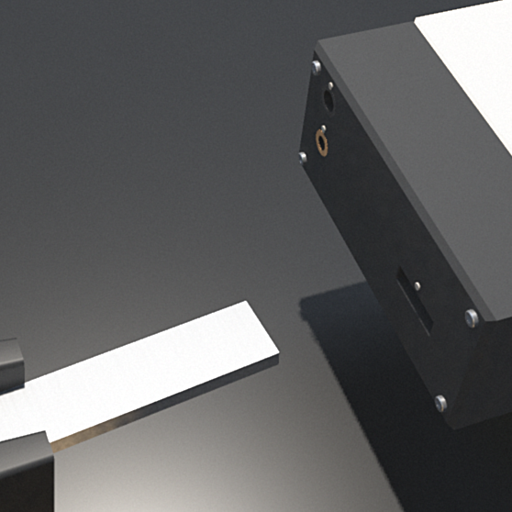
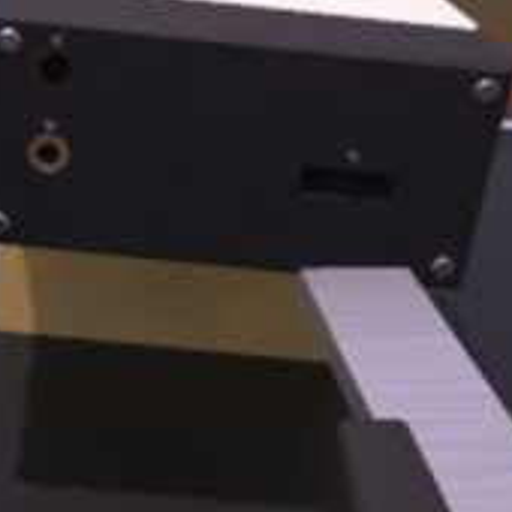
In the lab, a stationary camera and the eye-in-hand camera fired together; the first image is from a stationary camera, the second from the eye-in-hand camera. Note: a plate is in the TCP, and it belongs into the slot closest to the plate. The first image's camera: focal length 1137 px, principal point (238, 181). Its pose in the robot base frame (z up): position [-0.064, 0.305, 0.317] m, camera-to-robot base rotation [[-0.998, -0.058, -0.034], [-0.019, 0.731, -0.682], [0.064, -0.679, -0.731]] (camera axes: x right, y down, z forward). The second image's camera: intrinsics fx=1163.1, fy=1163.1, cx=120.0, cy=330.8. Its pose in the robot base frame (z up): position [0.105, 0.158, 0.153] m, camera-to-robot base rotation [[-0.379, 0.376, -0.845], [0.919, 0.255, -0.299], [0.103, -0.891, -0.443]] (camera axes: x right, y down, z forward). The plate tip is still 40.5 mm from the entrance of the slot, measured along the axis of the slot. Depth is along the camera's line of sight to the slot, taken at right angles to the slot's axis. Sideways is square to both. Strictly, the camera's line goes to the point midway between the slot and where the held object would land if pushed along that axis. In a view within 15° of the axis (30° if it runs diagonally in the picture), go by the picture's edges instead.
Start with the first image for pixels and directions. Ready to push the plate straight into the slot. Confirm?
Not yet. Tilt the plate's rear end 5° up in the image, pivoting on its tip. Twist it 5° clockwise, as seen from its rear end. Shift the plate 3 mm down in the image and 6 mm closer to the camera. Then push it straight in.
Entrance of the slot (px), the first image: (414, 299)
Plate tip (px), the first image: (262, 332)
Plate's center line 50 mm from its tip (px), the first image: (80, 401)
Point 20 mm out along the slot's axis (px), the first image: (345, 319)
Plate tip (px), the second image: (352, 280)
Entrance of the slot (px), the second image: (348, 184)
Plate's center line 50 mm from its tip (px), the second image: (445, 443)
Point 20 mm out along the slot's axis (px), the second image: (366, 220)
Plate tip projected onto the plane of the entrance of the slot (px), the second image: (318, 200)
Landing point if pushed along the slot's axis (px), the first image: (402, 293)

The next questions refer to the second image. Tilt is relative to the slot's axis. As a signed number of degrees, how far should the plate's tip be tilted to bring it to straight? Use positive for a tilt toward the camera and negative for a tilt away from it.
-4°

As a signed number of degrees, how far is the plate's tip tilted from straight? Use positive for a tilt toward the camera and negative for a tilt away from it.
+4°
